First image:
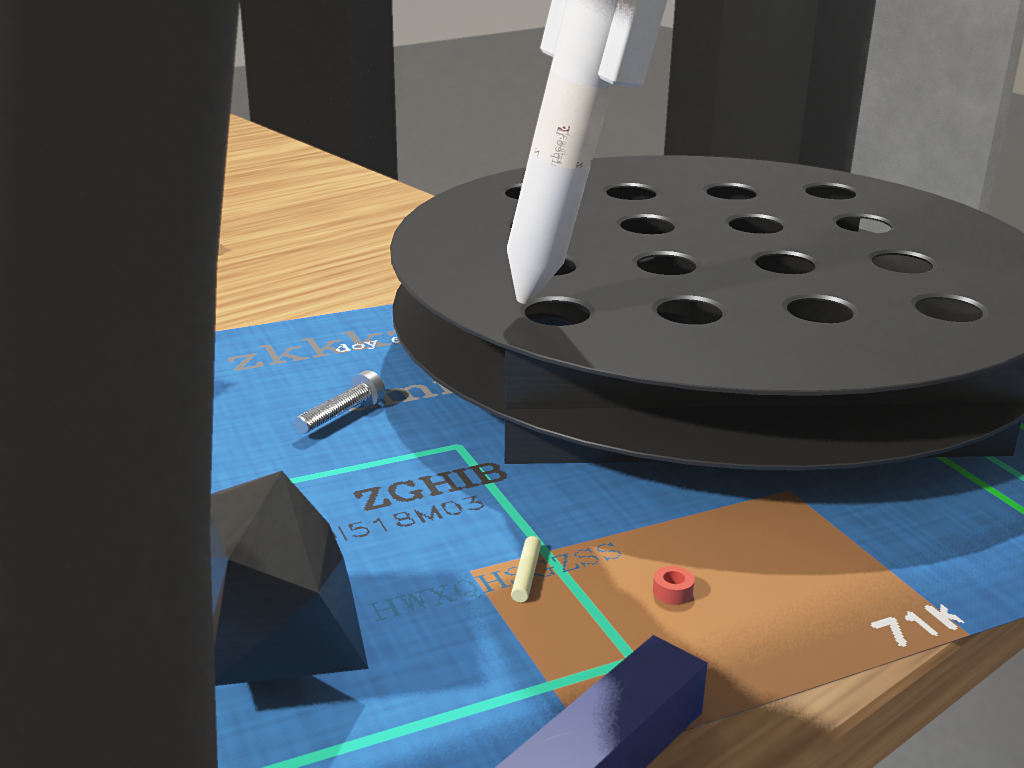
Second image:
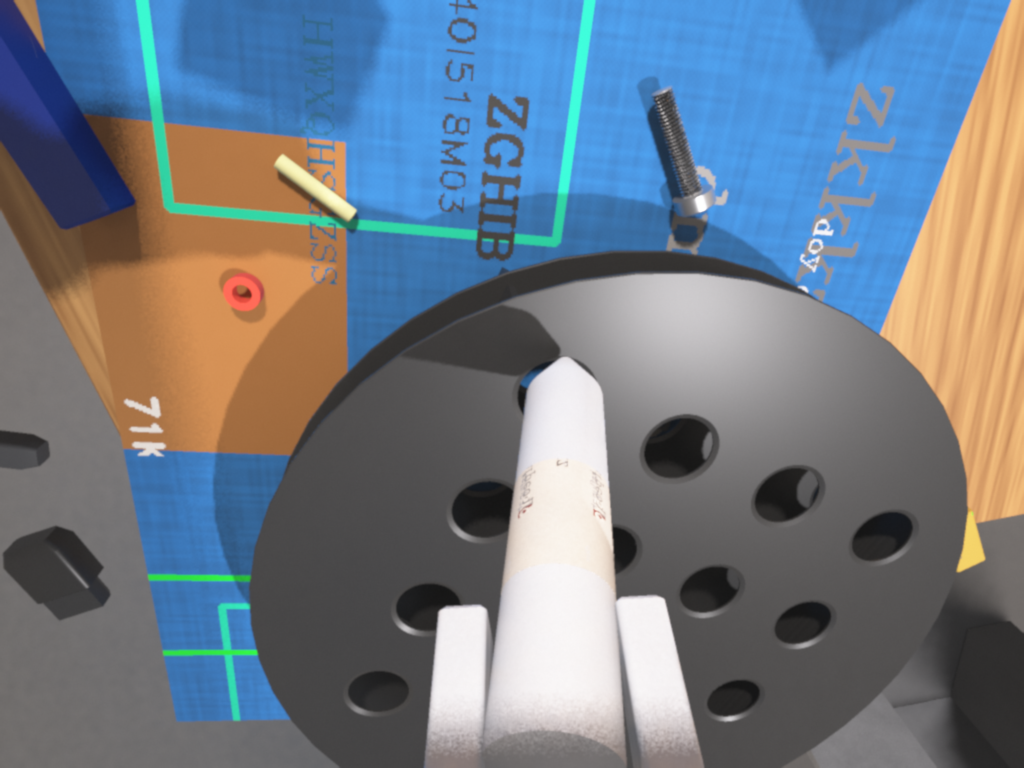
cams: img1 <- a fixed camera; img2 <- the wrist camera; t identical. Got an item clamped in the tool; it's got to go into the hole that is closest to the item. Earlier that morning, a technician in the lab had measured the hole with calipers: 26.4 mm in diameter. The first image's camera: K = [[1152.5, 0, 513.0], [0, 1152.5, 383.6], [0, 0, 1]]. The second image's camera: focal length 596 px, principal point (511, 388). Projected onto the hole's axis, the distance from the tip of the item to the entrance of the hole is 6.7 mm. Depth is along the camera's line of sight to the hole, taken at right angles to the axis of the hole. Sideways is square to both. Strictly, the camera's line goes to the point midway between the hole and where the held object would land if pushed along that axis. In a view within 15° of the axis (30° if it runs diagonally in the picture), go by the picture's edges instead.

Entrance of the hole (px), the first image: (557, 310)
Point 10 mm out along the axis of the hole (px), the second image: (560, 409)
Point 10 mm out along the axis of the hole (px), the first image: (558, 287)
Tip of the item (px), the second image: (565, 364)

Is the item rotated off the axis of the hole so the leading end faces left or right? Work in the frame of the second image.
Right

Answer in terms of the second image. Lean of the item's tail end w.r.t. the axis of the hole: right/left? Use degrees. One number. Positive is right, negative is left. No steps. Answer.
-13
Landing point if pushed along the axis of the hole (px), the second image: (561, 356)

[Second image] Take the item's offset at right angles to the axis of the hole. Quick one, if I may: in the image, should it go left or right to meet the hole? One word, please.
left

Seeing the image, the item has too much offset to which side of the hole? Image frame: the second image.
The right
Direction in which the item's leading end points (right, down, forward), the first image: [-0.22, 0.83, 0.52]
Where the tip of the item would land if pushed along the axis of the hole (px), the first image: (523, 316)
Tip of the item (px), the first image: (523, 300)

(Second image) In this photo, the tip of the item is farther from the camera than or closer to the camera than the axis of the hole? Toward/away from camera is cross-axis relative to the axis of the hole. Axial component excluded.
Closer

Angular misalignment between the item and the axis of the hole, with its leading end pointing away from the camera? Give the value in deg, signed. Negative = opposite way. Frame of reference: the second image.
-3

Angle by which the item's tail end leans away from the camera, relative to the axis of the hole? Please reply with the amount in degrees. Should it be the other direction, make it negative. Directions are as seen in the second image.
3
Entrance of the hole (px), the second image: (555, 396)
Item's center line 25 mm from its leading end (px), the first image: (538, 243)
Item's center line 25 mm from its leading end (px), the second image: (563, 408)
